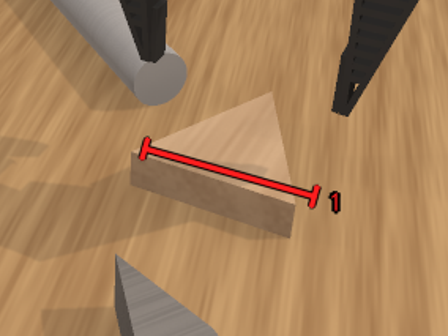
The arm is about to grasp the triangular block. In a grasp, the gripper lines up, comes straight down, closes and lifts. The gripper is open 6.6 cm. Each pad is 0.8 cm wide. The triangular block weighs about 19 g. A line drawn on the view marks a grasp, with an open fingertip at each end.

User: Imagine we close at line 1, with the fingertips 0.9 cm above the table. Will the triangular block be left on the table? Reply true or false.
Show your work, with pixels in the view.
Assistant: Open fingertips: (144, 148) and (314, 196)
Way in: clear.
The fingers overlap it by 0.6 cm from their tips.
Width at the pads: 5.2 cm
Once gripped, the pads press on it about 25° from head-on.
Weight: about 19 g
Center of mass: (231, 162), 0.9 cm horizontally from the middle of where it's gripped
The pads can hold that.
Answer: false
